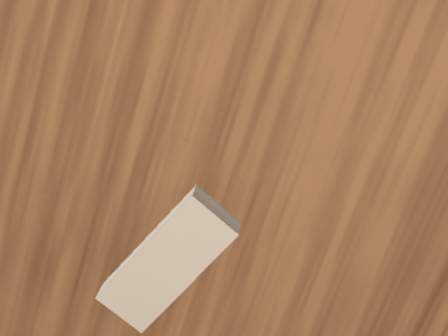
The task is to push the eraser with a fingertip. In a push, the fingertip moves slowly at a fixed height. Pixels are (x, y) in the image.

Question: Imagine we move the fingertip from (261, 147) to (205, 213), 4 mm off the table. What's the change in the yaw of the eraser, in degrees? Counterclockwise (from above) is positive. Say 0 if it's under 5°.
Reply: 0
